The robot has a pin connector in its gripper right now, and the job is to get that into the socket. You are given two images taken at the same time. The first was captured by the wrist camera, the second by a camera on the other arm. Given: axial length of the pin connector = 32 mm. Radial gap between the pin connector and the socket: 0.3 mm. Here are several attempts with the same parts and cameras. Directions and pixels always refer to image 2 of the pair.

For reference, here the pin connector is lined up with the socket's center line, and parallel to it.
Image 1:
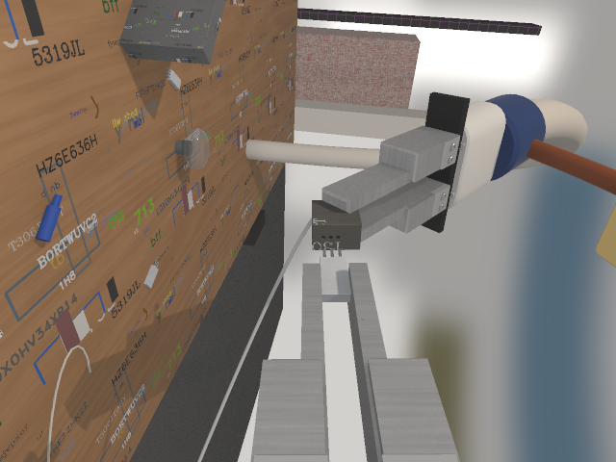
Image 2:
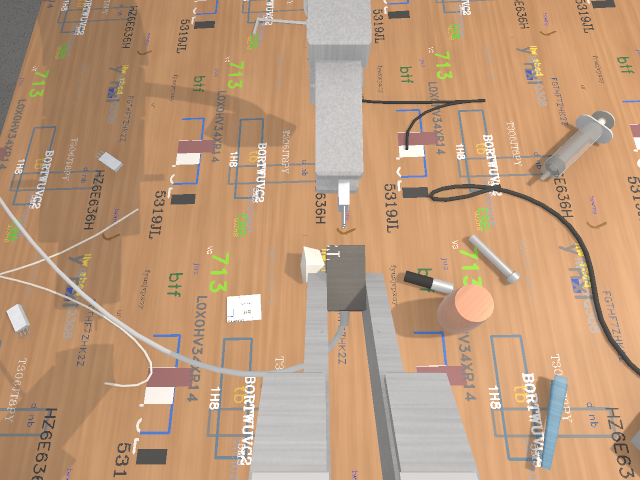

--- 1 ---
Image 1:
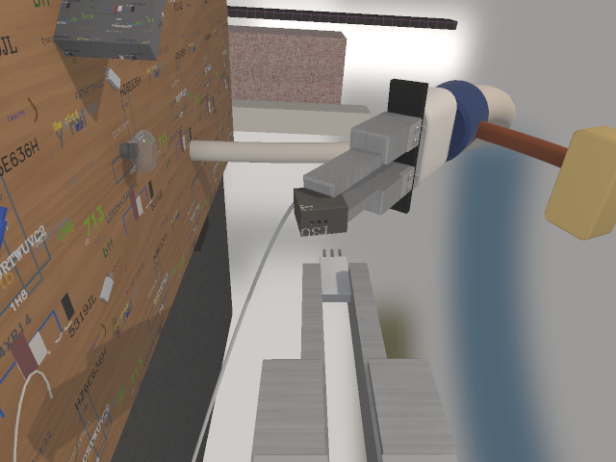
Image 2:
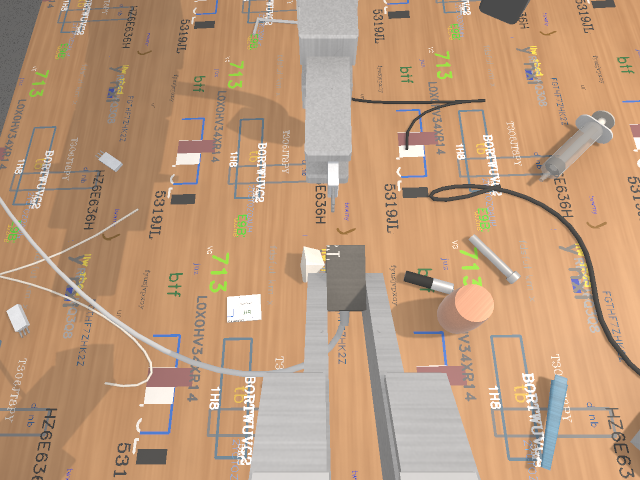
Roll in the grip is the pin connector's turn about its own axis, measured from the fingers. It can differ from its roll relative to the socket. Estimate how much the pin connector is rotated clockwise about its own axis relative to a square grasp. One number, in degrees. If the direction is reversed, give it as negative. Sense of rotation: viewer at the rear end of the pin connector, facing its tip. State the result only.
0
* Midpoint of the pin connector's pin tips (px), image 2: (333, 208)
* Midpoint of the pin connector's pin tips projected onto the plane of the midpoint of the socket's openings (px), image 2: (333, 250)

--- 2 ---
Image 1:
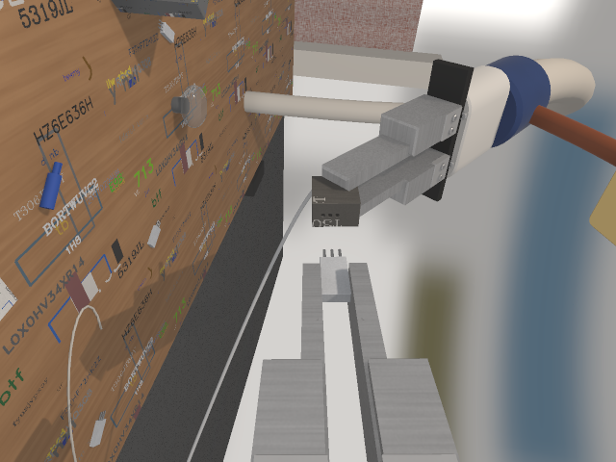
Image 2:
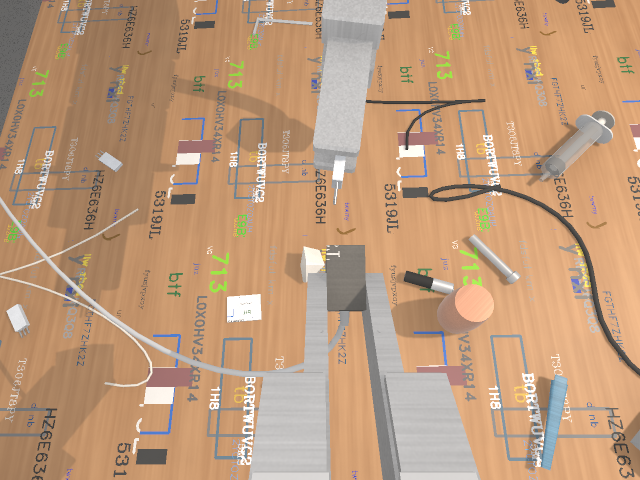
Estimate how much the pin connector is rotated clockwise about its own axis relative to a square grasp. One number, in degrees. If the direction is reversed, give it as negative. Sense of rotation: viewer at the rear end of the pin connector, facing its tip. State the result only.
0
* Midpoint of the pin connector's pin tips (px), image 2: (334, 202)
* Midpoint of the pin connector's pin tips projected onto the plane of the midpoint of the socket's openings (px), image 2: (334, 251)

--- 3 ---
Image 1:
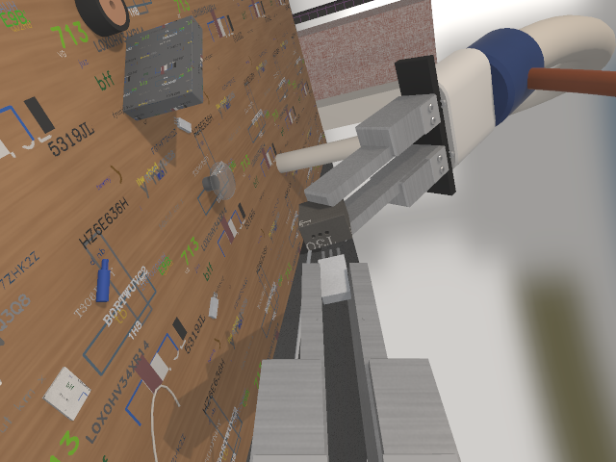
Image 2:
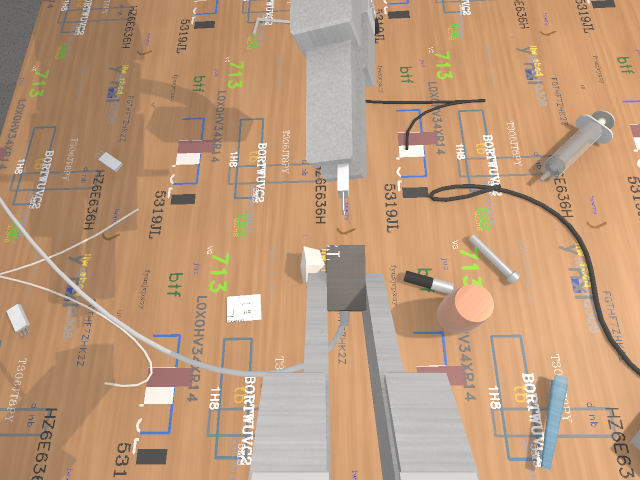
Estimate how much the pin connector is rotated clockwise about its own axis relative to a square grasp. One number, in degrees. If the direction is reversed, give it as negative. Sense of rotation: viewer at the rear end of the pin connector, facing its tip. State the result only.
-14
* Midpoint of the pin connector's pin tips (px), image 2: (343, 212)
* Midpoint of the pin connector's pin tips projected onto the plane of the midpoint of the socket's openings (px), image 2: (343, 249)
